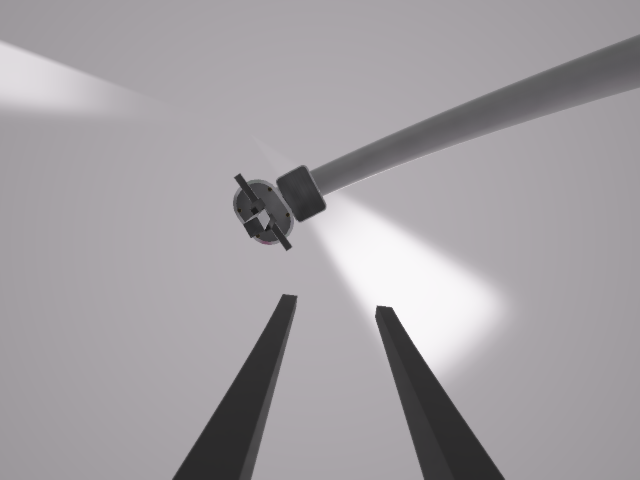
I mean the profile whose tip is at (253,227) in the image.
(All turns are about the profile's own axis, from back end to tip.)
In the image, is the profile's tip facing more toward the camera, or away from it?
Toward
